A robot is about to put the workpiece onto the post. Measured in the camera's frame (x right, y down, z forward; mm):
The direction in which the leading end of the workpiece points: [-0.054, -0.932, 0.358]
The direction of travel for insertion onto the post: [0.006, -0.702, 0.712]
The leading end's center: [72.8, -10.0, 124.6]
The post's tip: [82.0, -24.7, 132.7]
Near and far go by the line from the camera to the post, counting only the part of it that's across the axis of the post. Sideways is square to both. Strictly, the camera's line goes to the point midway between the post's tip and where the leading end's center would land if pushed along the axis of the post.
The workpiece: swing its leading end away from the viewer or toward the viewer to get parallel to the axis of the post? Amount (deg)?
away, 20.3°
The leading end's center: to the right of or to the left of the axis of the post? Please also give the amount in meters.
left, 0.0099 m
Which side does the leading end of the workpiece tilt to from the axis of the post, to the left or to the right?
right
